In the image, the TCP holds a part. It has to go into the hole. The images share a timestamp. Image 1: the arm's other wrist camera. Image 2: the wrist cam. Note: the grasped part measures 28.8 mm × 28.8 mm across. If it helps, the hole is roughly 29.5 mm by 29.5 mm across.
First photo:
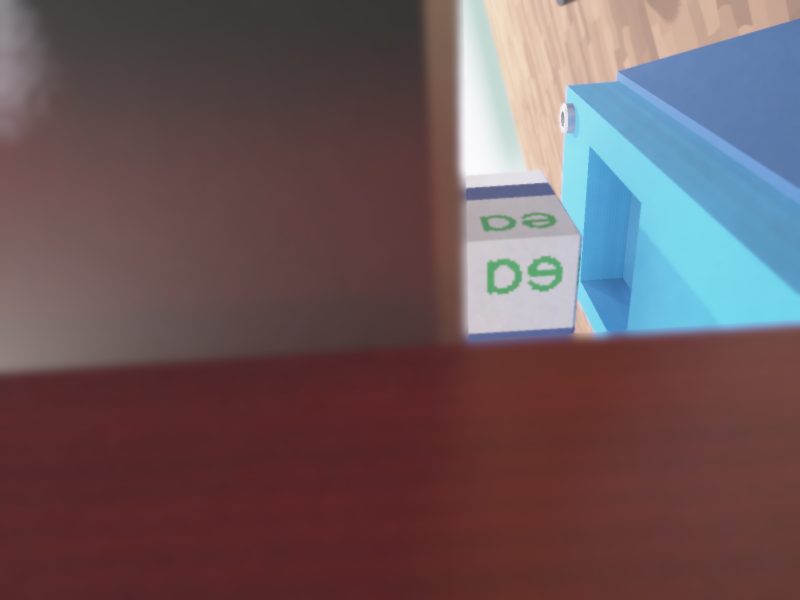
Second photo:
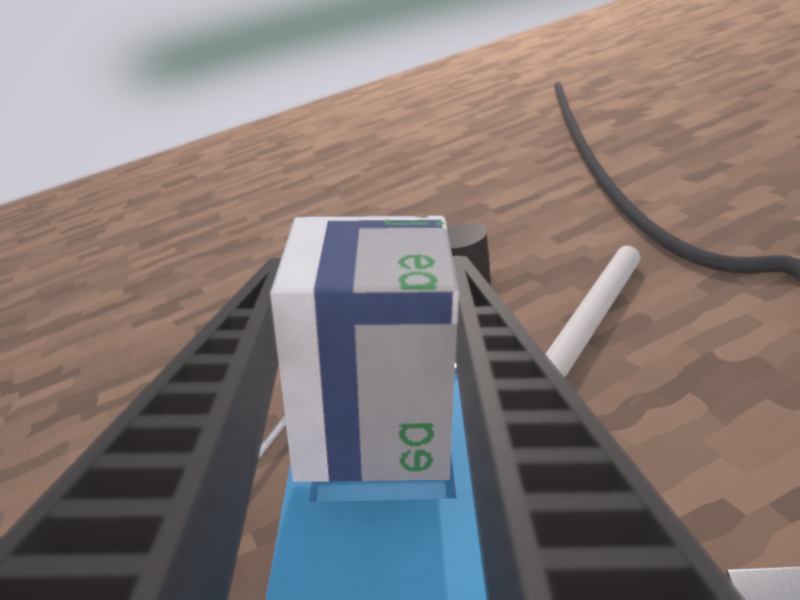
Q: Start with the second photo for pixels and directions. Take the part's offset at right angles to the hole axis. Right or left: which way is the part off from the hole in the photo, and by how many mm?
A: Left, 2.0 mm
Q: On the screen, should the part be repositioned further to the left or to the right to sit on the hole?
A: It should be repositioned further to the right.
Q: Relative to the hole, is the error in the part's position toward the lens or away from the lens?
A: Toward the lens
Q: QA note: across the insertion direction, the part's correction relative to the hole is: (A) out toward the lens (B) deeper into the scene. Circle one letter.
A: B
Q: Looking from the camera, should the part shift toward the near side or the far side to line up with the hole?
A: Far side
